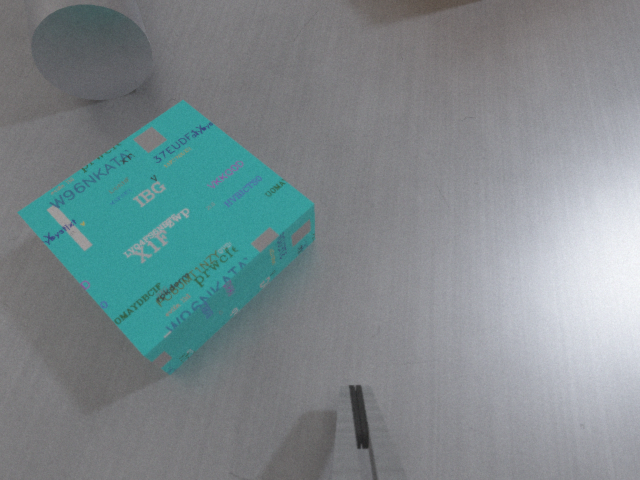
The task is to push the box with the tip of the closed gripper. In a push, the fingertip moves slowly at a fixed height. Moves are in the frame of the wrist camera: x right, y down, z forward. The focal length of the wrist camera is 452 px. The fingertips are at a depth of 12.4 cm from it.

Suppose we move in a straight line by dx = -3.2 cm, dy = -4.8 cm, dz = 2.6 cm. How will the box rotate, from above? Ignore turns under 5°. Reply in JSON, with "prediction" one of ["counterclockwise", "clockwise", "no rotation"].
{"prediction": "counterclockwise"}

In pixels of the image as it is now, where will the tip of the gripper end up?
[253, 221]

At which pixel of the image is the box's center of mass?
[177, 227]

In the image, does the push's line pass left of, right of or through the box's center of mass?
Right of it

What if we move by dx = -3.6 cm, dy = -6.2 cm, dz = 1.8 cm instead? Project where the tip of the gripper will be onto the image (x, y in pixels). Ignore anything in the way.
[235, 176]

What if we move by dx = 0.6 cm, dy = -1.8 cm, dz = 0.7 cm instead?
[373, 321]
